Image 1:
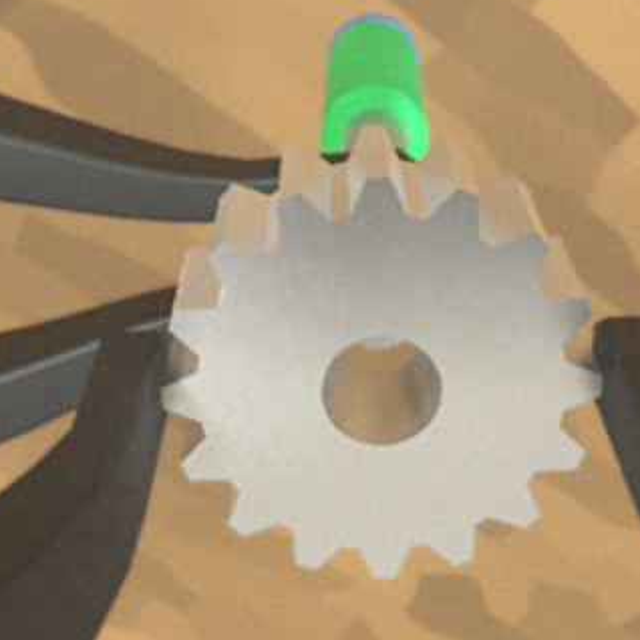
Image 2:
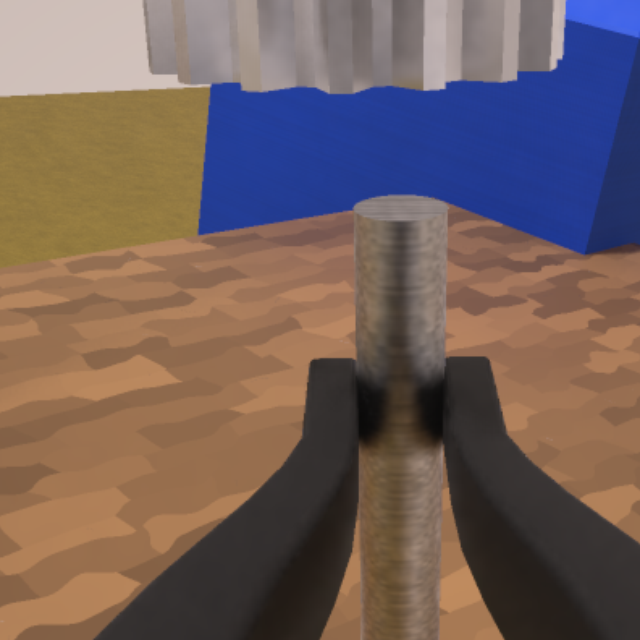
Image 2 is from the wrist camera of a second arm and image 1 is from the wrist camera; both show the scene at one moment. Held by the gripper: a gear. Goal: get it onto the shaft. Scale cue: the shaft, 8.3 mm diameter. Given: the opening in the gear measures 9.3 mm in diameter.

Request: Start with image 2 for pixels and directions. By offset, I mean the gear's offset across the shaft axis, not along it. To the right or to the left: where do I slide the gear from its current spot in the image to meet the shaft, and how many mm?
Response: To the right, 3.8 mm
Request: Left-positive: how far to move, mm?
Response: -3.8 mm
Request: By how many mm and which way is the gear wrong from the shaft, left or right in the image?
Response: 3.8 mm left
